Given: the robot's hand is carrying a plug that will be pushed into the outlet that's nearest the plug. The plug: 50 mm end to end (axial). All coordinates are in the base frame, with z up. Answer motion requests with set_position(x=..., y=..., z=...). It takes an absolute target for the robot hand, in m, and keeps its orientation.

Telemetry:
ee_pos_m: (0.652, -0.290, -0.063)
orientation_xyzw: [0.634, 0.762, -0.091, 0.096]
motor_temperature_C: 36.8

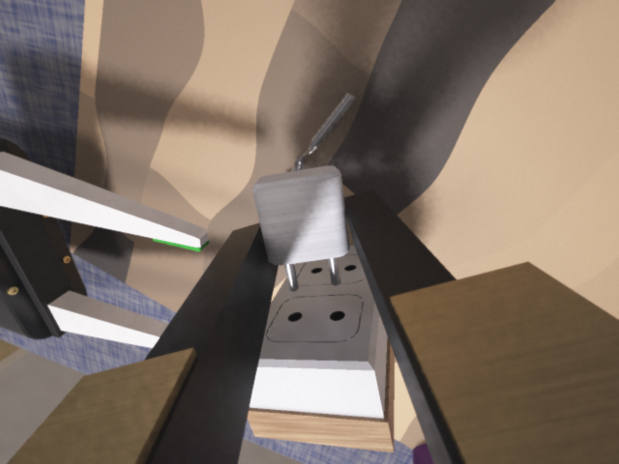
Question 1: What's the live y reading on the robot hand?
-0.290
